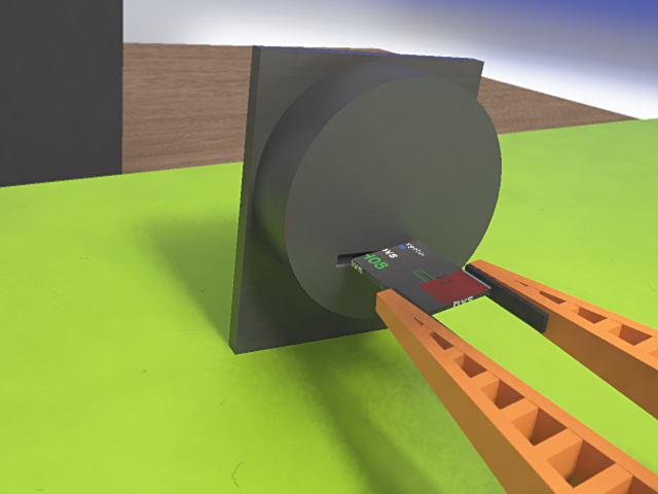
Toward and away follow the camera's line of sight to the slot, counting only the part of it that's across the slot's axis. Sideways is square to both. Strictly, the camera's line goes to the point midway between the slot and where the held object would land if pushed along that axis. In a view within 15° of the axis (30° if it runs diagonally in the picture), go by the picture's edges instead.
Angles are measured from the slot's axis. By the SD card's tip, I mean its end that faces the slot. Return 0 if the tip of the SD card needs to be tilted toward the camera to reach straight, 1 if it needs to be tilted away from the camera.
1
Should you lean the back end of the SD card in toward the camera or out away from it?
toward
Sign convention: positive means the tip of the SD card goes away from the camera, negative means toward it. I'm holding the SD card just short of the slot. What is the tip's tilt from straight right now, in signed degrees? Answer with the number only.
-4
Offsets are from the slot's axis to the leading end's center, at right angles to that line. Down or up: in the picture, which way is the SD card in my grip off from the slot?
up
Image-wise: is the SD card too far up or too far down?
Too far up
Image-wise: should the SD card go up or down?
Down
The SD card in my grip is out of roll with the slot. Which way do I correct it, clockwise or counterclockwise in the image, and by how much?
Clockwise, by 8°.
